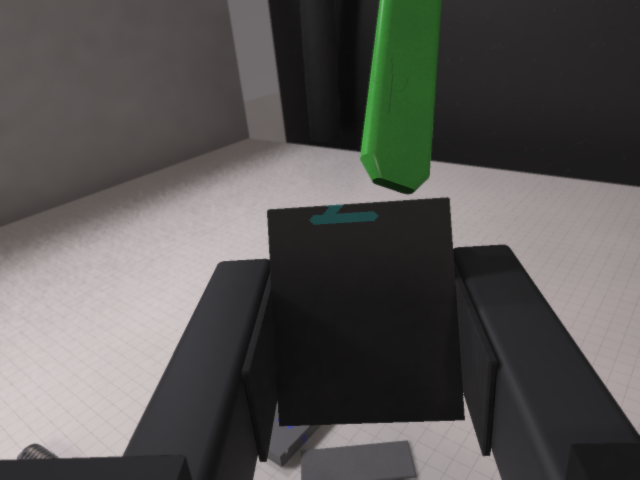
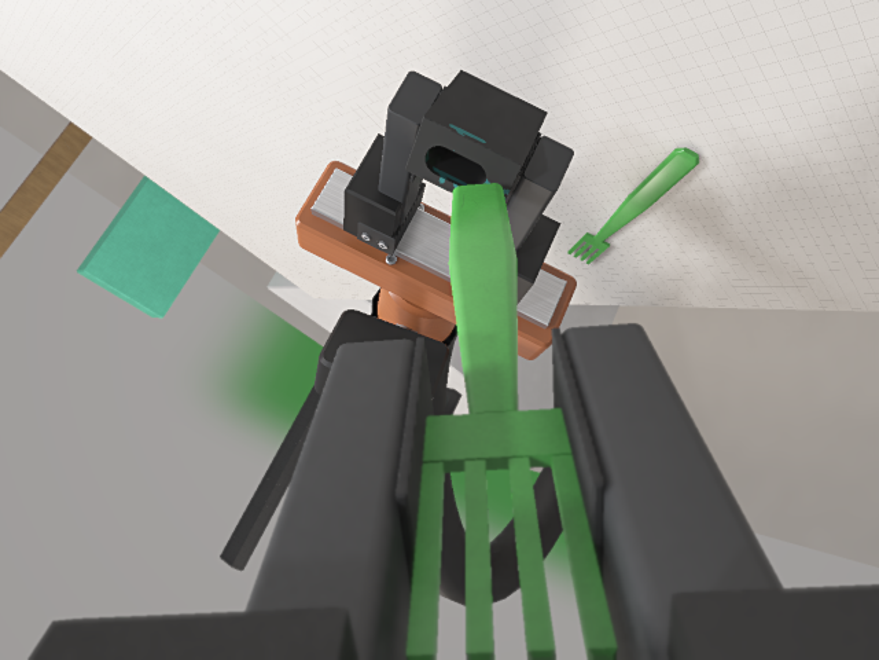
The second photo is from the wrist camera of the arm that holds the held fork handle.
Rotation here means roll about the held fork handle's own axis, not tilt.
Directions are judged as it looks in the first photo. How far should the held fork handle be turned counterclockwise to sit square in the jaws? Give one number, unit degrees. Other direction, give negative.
0
